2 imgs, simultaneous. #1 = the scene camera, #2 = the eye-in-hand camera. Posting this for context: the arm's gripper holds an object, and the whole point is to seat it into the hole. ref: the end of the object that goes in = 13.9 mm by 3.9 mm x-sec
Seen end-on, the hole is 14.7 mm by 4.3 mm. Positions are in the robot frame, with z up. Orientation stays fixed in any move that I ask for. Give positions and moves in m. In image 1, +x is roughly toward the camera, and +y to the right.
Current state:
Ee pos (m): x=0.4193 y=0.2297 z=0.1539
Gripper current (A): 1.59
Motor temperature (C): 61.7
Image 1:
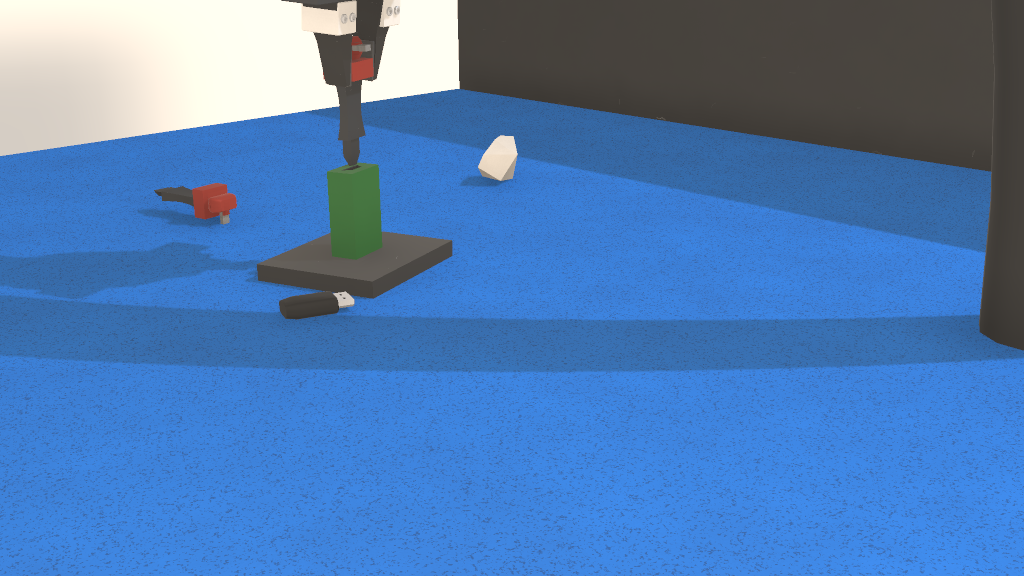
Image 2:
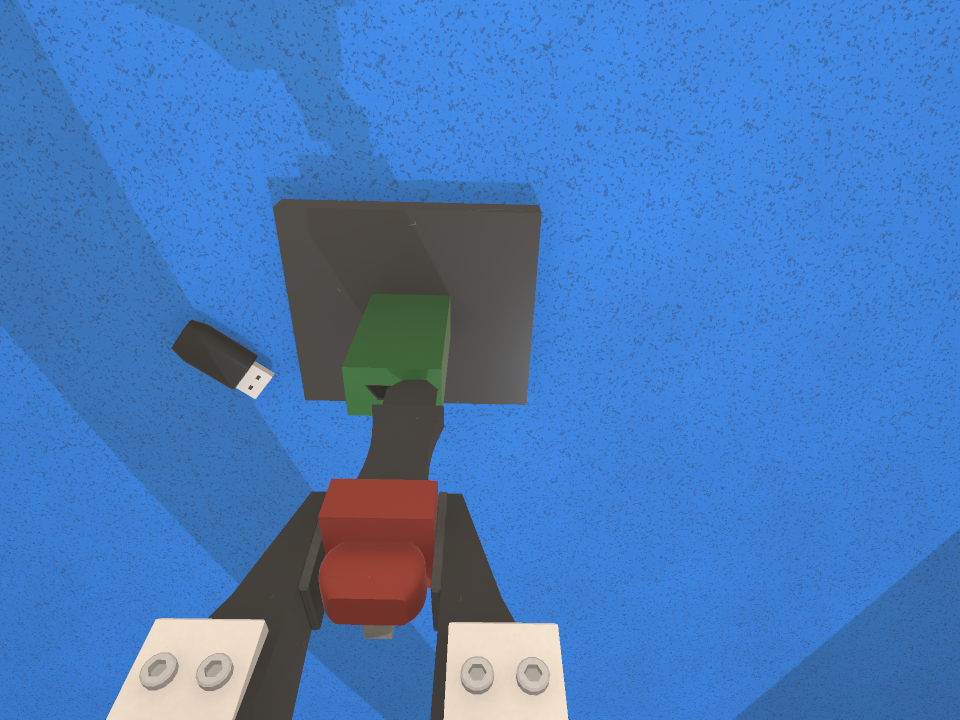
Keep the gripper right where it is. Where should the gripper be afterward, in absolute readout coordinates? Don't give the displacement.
x=0.4193 y=0.2297 z=0.1539
